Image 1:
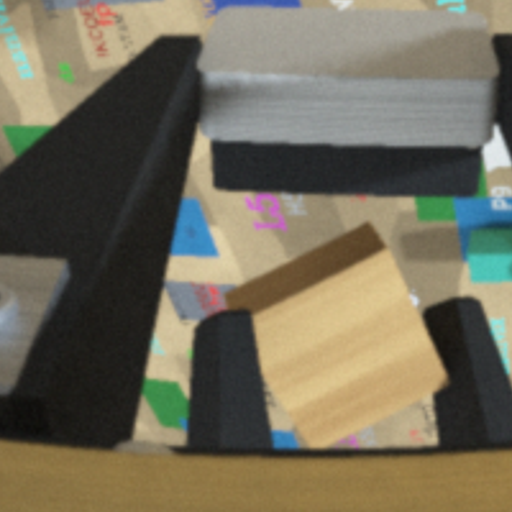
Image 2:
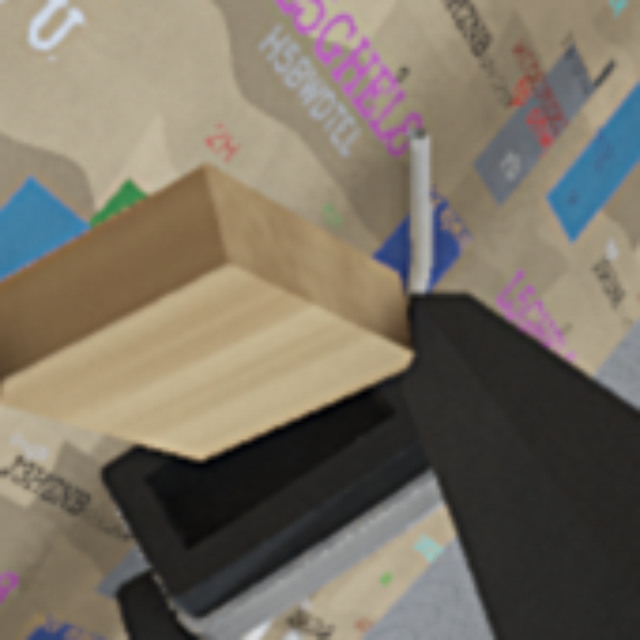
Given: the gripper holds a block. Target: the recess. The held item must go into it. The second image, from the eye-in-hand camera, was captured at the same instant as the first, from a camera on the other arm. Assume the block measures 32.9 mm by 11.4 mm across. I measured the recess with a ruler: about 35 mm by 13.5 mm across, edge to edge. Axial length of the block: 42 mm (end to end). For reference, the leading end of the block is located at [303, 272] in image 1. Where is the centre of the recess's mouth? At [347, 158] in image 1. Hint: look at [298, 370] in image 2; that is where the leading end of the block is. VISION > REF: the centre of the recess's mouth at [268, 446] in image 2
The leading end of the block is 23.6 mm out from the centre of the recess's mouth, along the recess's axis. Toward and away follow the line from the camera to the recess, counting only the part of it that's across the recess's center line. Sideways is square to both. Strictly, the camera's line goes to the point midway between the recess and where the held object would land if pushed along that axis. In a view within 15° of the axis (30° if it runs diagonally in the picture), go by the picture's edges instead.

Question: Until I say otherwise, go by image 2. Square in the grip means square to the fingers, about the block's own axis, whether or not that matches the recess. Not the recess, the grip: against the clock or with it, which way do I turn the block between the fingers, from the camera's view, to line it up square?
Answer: with
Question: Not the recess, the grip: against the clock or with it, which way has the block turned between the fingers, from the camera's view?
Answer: against
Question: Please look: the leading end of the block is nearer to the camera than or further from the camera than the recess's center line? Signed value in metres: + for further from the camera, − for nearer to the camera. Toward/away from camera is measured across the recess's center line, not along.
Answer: -0.004
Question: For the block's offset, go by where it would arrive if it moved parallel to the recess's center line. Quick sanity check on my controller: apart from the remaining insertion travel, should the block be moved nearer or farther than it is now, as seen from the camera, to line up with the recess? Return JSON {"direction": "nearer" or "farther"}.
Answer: {"direction": "farther"}
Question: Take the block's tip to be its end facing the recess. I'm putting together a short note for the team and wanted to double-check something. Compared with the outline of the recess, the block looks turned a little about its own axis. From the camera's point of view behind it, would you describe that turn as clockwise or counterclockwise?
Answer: Clockwise
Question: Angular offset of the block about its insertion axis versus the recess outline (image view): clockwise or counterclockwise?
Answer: clockwise
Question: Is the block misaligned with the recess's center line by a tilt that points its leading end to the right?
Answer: Yes
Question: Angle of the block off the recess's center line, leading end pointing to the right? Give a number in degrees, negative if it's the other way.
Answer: 22
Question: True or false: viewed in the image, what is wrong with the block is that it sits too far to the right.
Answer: True
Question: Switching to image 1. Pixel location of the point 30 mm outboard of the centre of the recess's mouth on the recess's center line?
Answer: [344, 282]
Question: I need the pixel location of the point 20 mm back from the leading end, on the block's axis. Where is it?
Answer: [339, 340]
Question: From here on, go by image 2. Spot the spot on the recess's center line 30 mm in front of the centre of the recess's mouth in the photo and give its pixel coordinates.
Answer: [213, 355]
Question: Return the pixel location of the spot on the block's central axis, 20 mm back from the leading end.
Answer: [207, 334]
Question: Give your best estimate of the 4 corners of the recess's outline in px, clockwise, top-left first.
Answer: [142, 477], [346, 344], [397, 413], [186, 551]
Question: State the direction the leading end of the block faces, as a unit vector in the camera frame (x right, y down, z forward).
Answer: [0.62, 0.29, 0.73]
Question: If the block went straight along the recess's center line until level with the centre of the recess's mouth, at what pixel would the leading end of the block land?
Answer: [332, 440]
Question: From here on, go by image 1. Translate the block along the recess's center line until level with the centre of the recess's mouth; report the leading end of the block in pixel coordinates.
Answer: [301, 171]
